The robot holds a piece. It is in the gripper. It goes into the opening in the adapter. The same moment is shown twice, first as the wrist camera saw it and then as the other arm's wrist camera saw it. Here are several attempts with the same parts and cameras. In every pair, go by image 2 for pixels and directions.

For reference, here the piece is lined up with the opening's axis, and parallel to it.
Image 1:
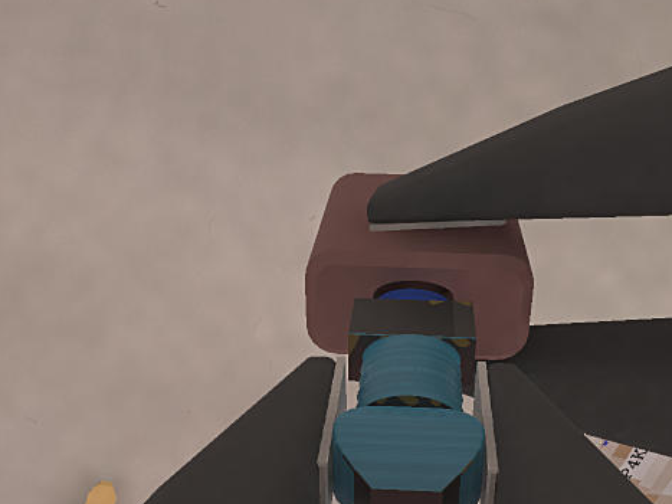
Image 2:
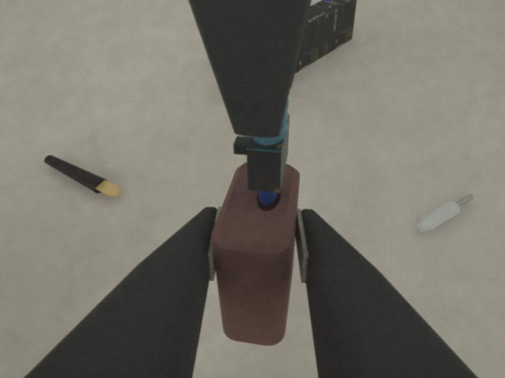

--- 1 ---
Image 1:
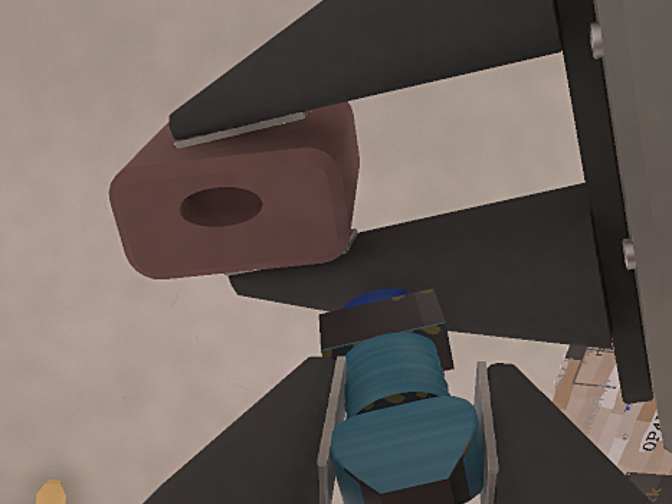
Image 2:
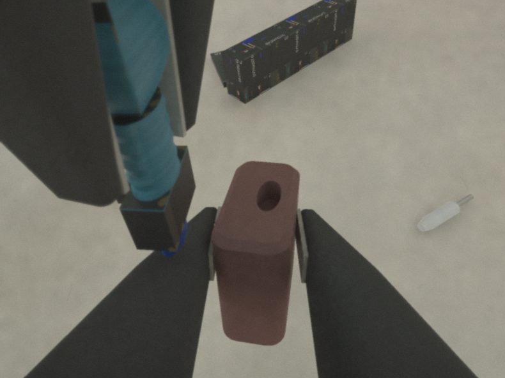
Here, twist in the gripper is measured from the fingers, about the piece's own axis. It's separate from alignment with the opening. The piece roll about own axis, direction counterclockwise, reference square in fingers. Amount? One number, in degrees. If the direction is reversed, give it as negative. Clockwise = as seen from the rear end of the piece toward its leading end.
12
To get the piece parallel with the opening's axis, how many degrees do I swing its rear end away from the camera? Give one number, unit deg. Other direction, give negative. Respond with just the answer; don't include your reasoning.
6
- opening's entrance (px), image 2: [269, 195]
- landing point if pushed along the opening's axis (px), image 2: [177, 249]

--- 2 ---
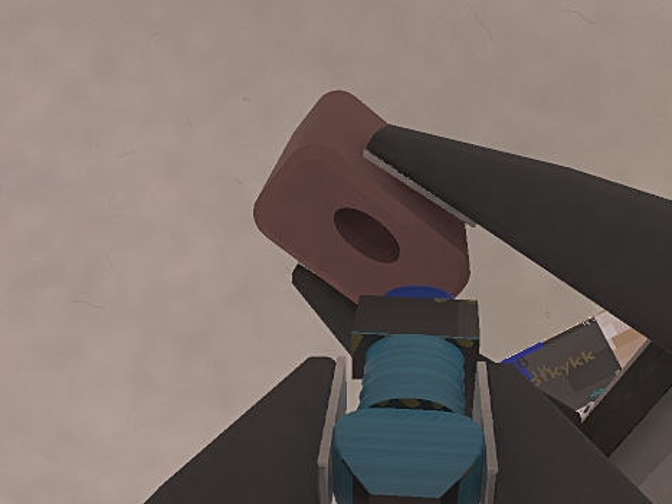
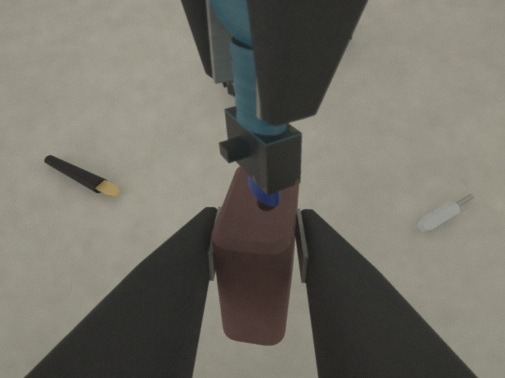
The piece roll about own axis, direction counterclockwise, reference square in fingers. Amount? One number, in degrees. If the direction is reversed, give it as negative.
0
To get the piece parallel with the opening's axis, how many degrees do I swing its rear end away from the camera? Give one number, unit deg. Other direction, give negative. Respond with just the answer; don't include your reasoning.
0
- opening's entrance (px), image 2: [269, 195]
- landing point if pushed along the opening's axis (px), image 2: [263, 223]

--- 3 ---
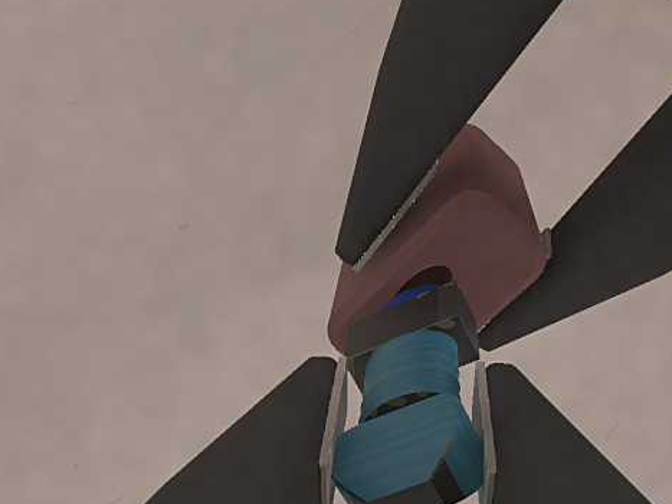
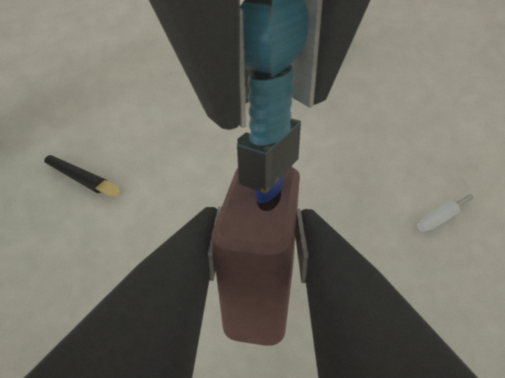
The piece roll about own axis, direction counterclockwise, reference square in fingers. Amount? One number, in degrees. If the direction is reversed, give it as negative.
27
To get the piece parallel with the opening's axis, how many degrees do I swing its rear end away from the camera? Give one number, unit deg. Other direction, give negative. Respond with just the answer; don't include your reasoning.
0
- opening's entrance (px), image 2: [269, 195]
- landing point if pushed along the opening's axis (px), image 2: [269, 191]

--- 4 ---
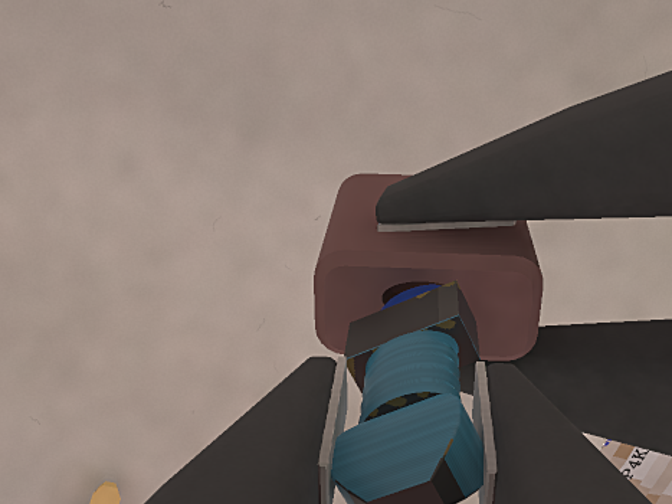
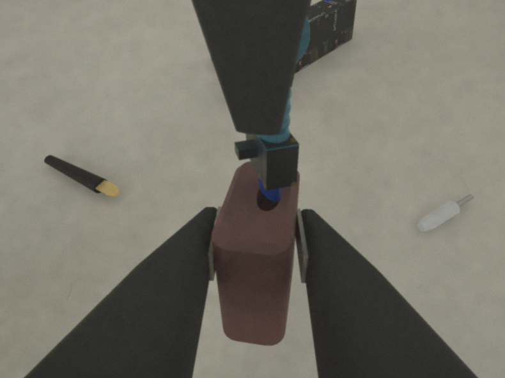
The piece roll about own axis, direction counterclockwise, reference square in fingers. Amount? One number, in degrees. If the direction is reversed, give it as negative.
26
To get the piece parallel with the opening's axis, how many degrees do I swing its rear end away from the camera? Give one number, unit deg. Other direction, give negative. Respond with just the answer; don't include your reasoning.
0
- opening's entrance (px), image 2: [269, 195]
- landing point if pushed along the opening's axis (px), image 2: [269, 191]

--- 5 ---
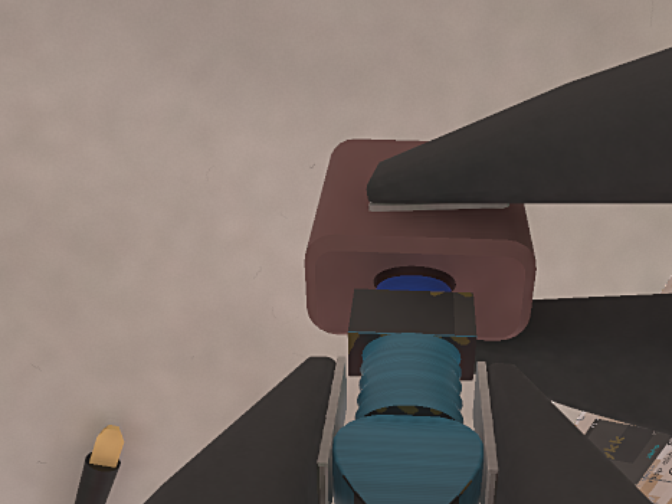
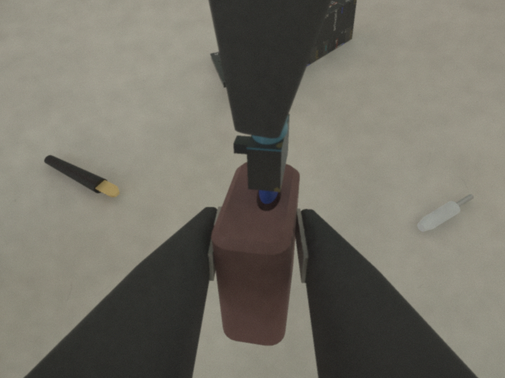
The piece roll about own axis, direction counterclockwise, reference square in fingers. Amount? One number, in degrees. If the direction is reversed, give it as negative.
0
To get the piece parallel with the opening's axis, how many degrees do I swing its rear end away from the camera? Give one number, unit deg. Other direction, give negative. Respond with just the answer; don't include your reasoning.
0
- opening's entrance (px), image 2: [269, 195]
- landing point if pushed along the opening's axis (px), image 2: [269, 194]
